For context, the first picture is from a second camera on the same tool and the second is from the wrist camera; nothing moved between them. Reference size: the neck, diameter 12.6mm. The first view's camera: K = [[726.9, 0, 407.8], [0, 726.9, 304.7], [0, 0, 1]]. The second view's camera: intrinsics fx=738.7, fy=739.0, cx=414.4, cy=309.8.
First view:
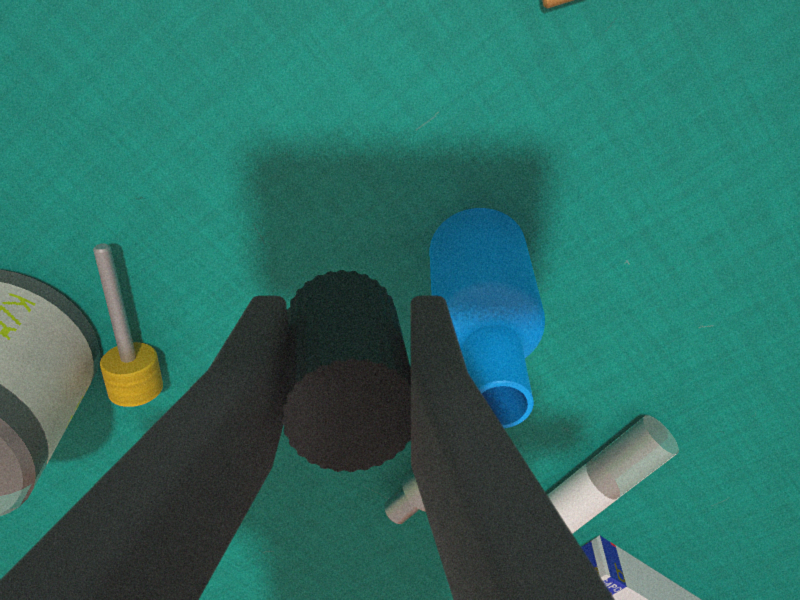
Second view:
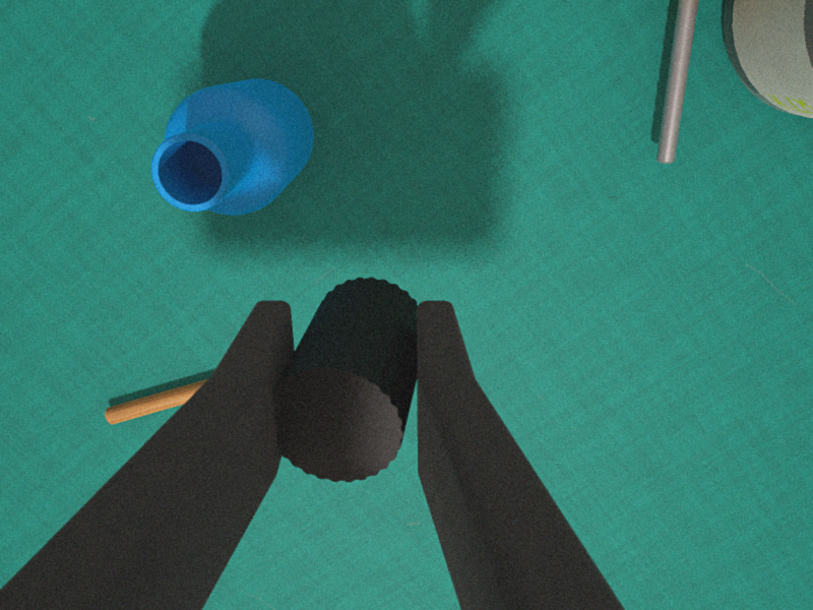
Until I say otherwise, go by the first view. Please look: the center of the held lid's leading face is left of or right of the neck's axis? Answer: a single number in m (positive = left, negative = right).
0.0282

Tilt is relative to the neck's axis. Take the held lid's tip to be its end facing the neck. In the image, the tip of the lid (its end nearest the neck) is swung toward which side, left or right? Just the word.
left

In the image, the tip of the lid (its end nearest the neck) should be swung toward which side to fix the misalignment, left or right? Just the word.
right

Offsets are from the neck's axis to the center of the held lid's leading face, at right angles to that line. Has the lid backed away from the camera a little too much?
No

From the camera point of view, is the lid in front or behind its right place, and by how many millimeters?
In front, 25.8 mm

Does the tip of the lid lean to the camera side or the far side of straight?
It leans to the far side, by 8°.

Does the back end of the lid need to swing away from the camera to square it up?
Yes
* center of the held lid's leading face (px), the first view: [342, 320]
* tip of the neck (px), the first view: [501, 406]
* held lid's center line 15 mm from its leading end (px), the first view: [346, 367]
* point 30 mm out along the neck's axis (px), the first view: [520, 535]
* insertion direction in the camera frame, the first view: [0.00, -0.57, 0.82]
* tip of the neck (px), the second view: [190, 173]
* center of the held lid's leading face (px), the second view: [371, 327]
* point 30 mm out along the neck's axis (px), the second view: [120, 211]
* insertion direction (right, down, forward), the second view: [0.00, -0.33, 0.94]
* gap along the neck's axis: 0.0055 m
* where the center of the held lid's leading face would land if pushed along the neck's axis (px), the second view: [373, 316]
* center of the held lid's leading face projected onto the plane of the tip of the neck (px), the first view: [344, 301]

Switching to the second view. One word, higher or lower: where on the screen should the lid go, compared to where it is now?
higher
